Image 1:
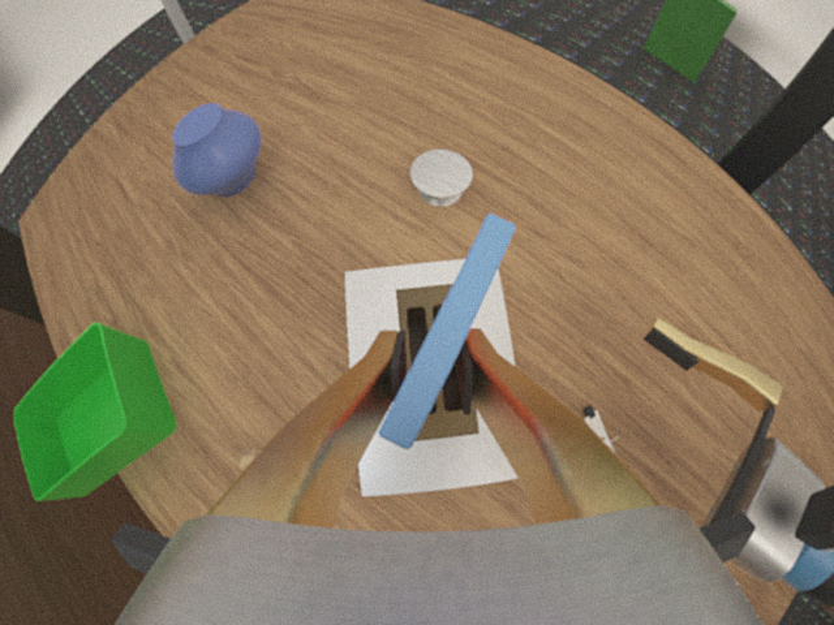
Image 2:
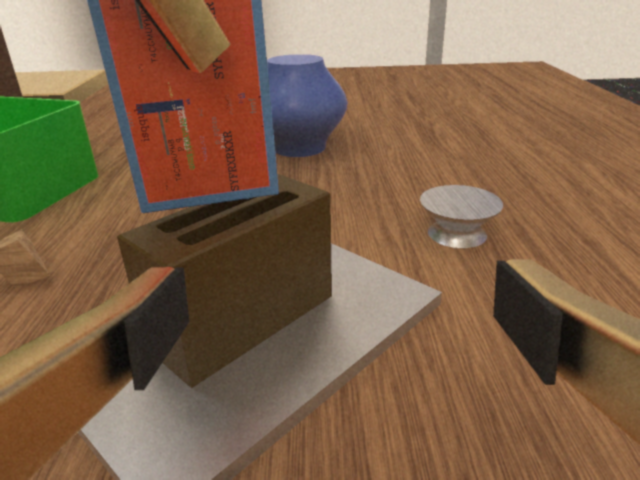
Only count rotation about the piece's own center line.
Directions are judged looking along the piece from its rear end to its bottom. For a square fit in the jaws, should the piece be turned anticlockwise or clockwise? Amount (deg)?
27° anticlockwise
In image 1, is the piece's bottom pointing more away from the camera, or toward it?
away
